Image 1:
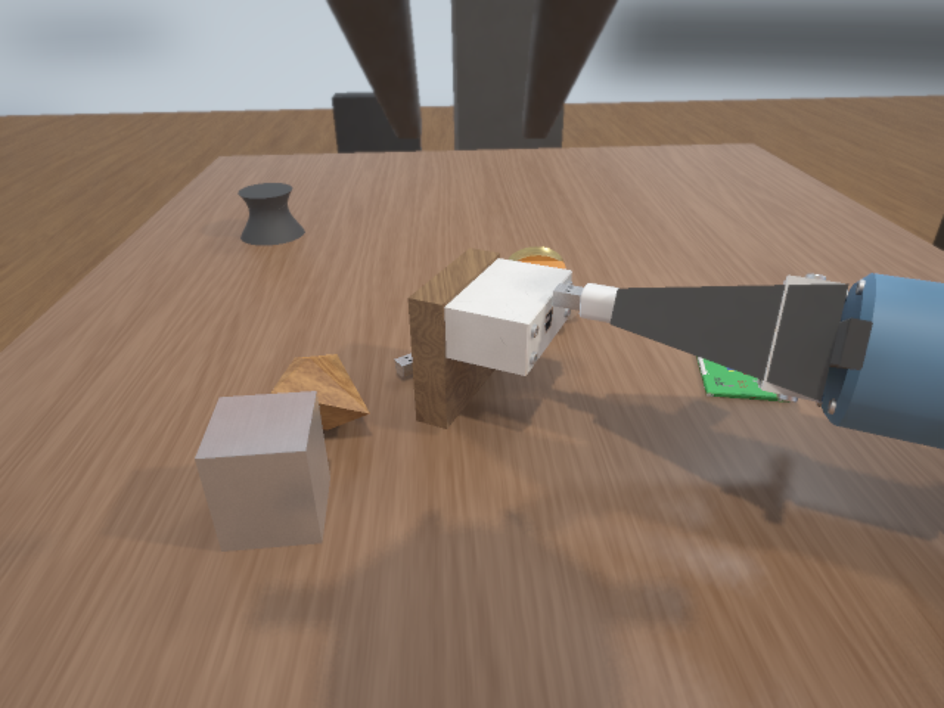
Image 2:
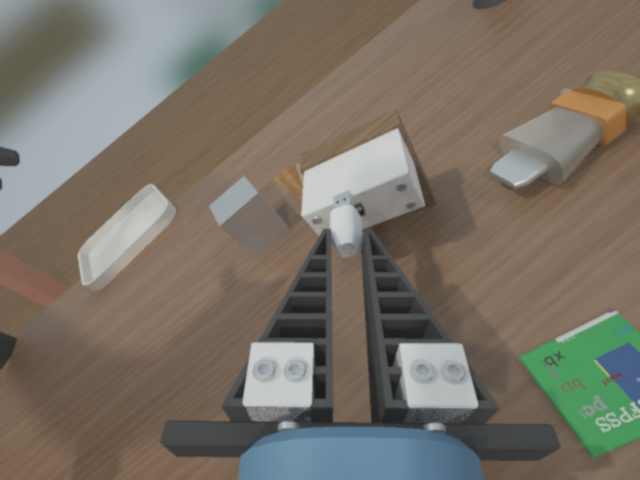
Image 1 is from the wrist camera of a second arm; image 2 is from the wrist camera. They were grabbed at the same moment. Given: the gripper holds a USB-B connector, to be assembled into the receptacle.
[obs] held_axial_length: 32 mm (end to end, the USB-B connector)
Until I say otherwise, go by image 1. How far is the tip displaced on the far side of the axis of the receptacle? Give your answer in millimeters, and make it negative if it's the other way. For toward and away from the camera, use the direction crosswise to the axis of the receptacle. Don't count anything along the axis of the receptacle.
-5.5
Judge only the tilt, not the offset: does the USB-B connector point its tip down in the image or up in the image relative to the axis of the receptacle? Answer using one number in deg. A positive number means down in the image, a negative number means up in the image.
0
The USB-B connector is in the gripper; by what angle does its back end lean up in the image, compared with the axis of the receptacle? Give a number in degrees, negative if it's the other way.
0
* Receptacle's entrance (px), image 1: (548, 320)
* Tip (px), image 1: (555, 295)
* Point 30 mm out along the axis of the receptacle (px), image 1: (619, 334)
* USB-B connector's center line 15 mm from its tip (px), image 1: (591, 301)
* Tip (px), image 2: (344, 198)
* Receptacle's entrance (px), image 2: (355, 211)
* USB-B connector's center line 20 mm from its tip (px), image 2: (346, 229)
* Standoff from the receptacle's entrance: 2.2 mm
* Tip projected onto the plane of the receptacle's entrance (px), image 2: (344, 194)
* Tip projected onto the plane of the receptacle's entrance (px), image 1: (550, 294)
